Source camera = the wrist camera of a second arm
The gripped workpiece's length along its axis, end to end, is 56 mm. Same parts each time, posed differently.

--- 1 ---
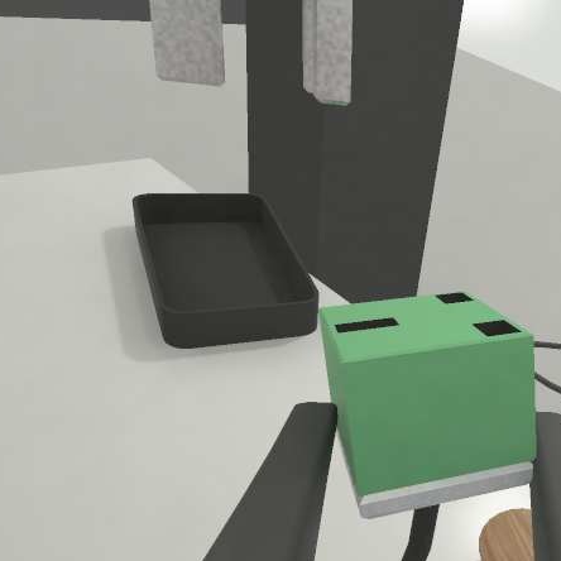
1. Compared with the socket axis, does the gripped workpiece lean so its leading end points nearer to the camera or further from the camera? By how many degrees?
6.9 degrees further

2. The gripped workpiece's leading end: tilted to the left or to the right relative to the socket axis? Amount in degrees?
7.6 degrees left

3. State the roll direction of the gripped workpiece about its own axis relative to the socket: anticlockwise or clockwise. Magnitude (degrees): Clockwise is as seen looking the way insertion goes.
1.0 degrees clockwise

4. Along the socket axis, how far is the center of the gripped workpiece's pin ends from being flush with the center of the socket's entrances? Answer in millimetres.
33.5 mm

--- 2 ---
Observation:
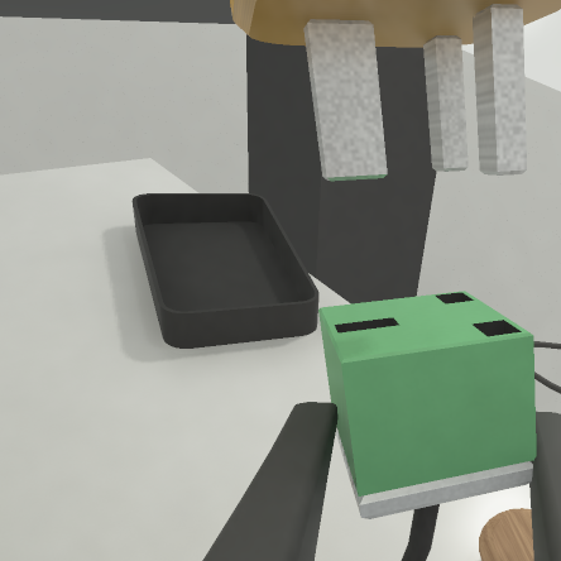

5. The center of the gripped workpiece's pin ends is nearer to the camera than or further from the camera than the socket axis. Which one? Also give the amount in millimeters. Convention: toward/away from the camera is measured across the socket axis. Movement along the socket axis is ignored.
4.2 mm nearer

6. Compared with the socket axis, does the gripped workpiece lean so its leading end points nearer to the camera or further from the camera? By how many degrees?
0.0 degrees

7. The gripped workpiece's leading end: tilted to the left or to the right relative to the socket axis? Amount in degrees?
0.0 degrees

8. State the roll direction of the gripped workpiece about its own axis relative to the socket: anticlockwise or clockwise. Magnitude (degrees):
2.2 degrees anticlockwise

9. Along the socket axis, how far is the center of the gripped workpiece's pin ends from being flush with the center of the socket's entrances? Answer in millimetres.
21.4 mm

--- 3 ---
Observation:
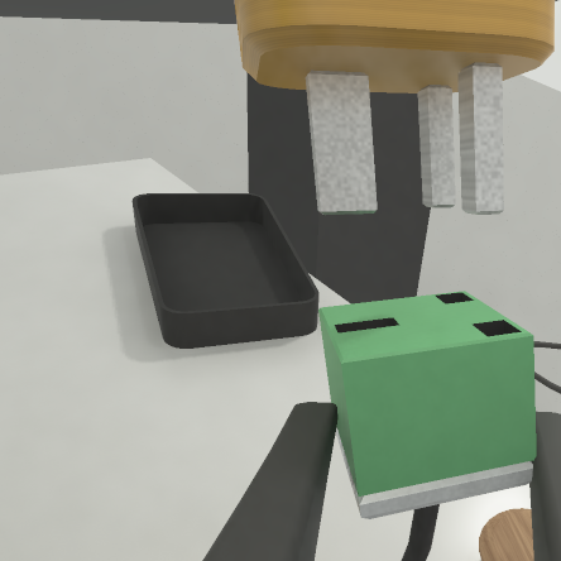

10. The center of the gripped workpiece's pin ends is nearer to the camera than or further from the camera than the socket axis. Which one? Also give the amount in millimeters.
2.1 mm further

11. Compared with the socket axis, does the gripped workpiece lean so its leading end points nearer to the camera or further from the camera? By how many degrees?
2.1 degrees nearer

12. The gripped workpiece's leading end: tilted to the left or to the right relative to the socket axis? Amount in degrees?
1.9 degrees left

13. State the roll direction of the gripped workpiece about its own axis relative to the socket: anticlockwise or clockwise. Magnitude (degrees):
1.2 degrees anticlockwise

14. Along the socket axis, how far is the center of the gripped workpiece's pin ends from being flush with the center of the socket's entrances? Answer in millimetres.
16.1 mm

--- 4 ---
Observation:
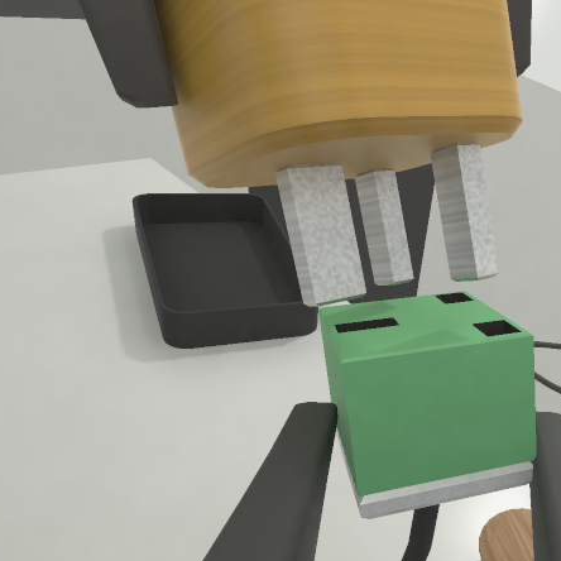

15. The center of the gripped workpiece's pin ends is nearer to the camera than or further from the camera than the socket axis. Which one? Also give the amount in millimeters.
1.2 mm nearer

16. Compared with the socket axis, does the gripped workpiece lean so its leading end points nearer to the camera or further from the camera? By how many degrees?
7.4 degrees nearer

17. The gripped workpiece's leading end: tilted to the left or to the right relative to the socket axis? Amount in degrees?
4.9 degrees right

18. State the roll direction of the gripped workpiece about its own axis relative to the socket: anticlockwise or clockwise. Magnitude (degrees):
22.3 degrees anticlockwise

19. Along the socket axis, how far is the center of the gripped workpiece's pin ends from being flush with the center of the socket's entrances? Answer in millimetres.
4.8 mm

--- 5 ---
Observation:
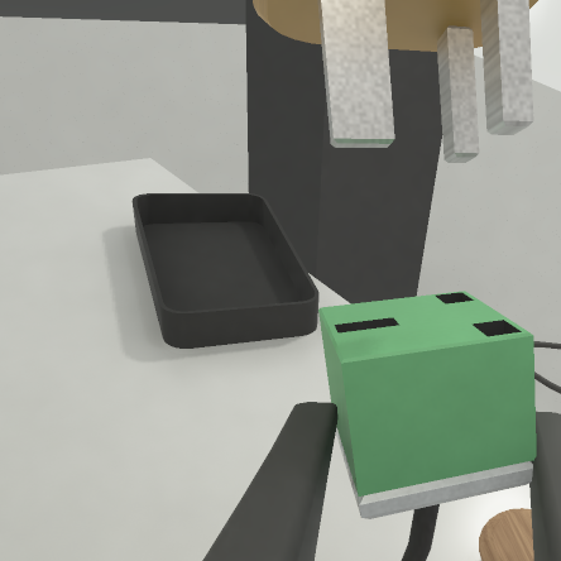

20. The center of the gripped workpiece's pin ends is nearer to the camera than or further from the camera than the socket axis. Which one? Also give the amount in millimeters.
3.4 mm nearer

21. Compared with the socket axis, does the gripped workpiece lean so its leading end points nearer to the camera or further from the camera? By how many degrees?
10.0 degrees nearer

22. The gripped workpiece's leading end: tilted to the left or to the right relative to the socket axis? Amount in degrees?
0.7 degrees left

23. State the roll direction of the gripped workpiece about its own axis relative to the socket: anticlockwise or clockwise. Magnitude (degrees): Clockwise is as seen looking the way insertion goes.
0.0 degrees

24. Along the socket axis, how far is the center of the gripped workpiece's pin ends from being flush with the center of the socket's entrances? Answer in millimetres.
25.3 mm

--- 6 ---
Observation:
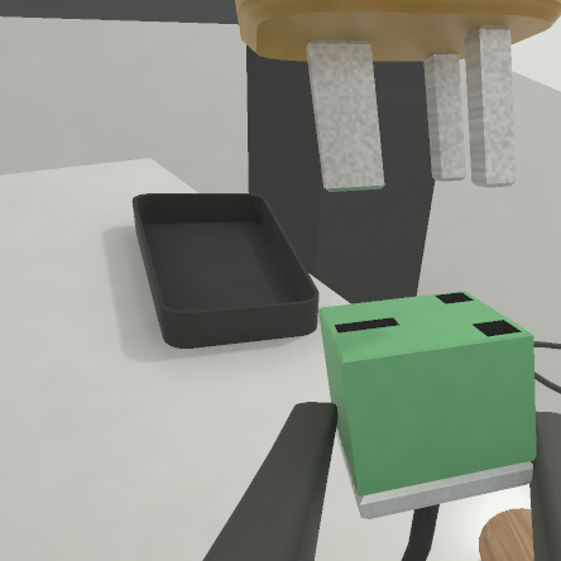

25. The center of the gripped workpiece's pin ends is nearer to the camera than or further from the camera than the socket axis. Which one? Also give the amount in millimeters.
0.2 mm nearer

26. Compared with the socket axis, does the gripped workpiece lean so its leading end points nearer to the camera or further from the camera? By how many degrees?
0.0 degrees

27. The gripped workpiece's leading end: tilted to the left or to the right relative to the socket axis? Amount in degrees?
0.0 degrees

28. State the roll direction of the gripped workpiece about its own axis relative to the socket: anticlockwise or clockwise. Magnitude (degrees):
0.0 degrees

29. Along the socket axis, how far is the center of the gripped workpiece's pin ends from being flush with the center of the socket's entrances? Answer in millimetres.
19.8 mm
